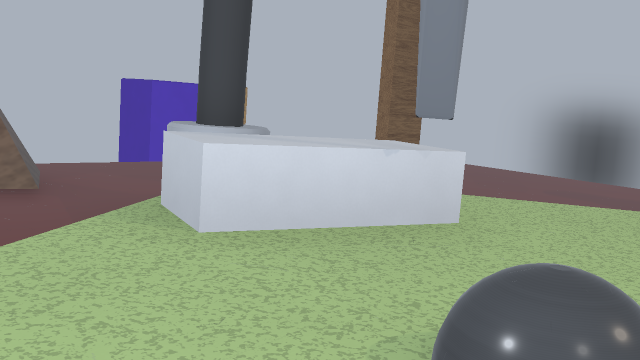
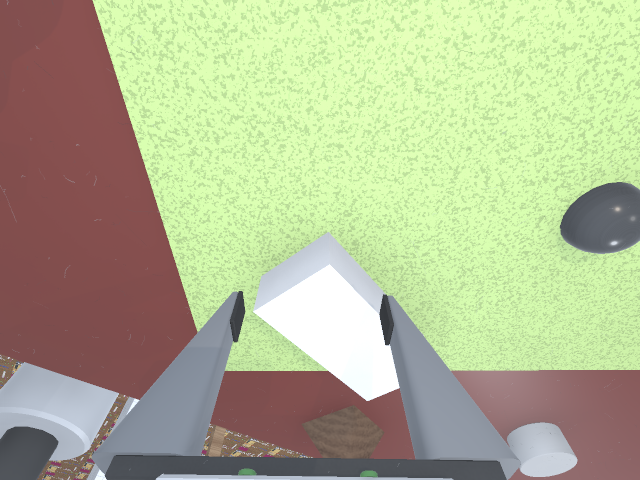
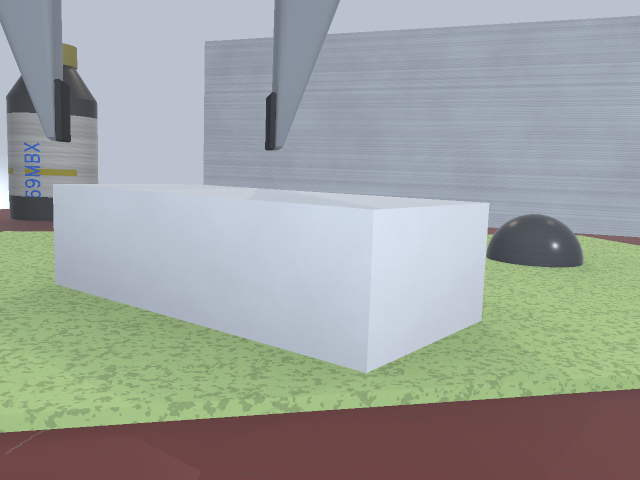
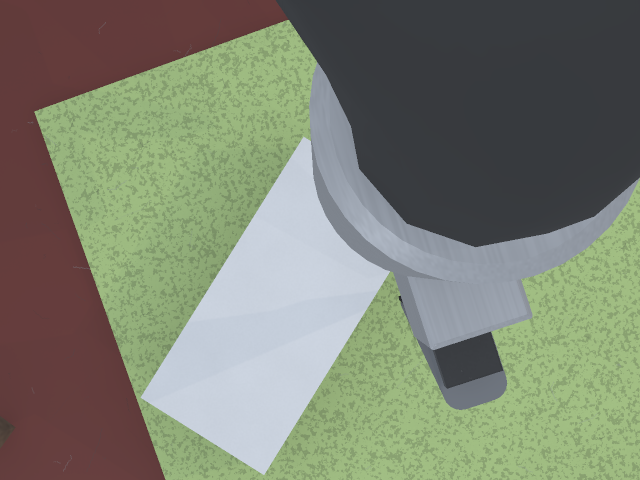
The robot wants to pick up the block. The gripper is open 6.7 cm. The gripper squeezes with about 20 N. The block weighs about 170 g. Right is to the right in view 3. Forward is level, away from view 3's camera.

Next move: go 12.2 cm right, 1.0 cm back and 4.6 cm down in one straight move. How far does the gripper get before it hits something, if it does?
About 3.9 cm
